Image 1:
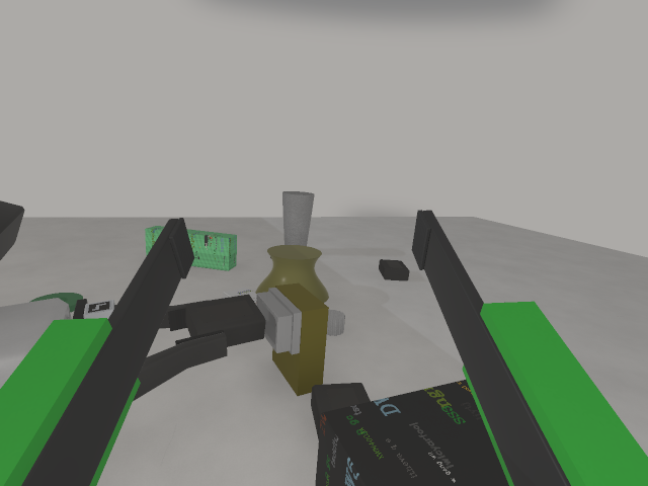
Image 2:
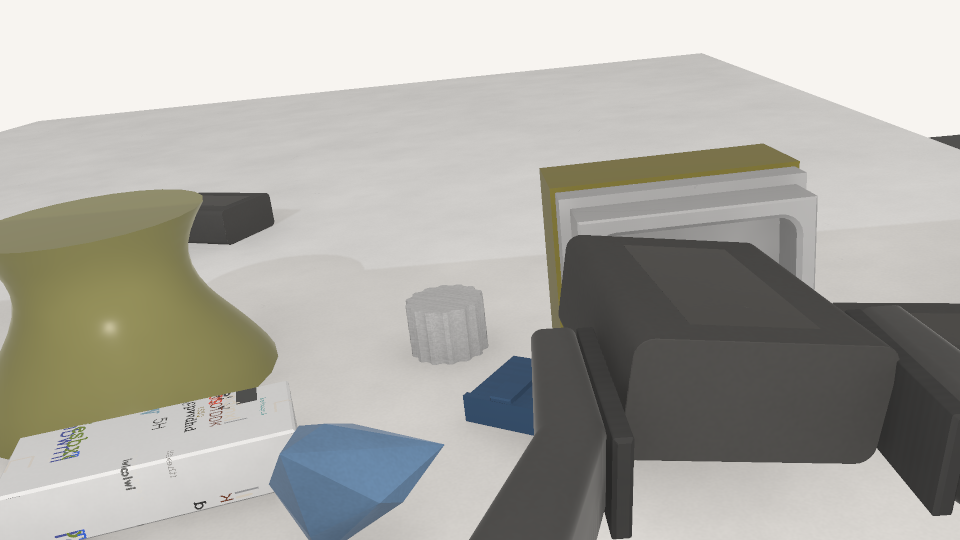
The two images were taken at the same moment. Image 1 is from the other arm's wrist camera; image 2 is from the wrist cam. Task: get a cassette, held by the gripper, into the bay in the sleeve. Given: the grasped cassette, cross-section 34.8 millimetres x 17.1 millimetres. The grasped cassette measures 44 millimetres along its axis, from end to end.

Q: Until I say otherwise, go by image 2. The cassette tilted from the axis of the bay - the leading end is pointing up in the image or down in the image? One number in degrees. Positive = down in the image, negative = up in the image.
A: 0
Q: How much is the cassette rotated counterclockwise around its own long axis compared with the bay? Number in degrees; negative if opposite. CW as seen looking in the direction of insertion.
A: -10
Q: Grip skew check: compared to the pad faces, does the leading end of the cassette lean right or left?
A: left
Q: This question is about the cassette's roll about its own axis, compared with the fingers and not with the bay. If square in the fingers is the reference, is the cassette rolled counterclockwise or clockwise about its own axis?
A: clockwise
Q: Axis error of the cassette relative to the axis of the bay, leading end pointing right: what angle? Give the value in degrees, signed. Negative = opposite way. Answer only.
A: -3
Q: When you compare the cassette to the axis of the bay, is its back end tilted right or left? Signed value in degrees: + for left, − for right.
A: -3
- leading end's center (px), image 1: [255, 315]
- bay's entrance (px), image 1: [265, 321]
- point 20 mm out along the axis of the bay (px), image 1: [237, 326]
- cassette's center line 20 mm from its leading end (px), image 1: [227, 321]
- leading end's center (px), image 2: [658, 284]
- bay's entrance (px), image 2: [699, 277]
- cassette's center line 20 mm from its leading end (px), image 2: [696, 329]
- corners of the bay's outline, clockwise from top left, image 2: [597, 239], [799, 217], [796, 313], [603, 334]
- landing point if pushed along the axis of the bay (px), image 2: [652, 276]
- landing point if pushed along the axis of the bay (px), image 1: [261, 314]
